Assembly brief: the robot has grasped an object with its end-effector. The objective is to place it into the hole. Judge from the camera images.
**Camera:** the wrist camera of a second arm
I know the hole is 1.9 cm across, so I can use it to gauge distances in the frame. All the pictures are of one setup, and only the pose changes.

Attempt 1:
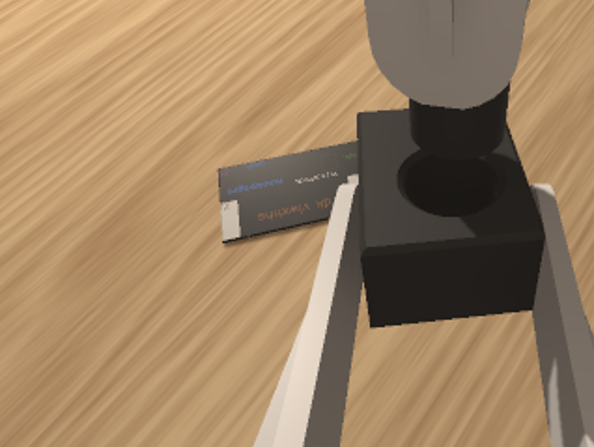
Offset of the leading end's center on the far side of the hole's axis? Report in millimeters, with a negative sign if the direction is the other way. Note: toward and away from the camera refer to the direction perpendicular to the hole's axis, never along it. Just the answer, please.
6

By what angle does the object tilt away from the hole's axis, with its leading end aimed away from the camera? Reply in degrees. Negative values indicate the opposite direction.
0

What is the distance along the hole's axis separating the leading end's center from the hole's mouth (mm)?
7 mm

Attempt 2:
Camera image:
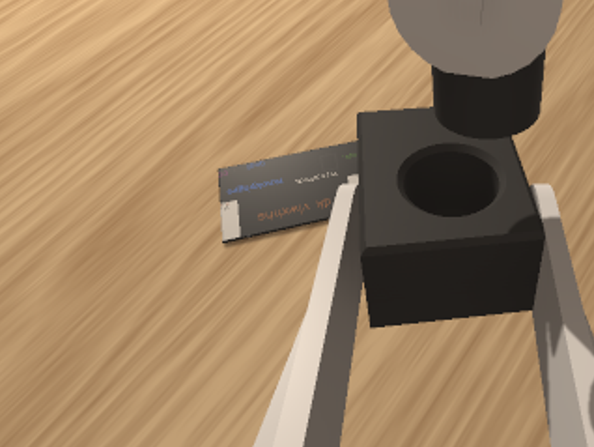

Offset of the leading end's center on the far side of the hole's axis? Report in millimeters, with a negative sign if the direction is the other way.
0

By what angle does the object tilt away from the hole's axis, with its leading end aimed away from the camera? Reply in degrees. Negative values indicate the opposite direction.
-1

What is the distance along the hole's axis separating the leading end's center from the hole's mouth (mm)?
17 mm

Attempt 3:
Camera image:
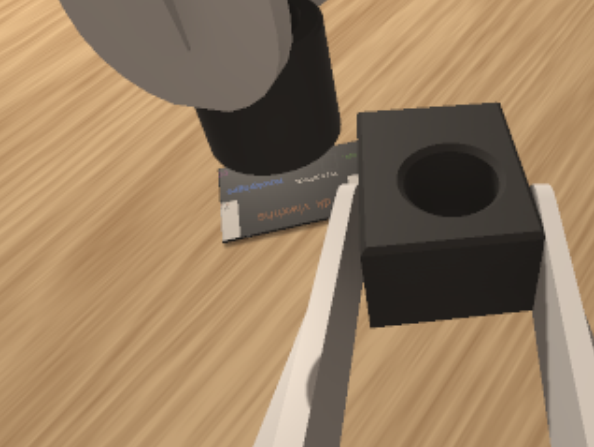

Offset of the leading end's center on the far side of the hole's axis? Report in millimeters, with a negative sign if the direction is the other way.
-13

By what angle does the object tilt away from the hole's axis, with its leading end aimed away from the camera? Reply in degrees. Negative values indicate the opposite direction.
2

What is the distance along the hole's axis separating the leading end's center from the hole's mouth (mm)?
24 mm
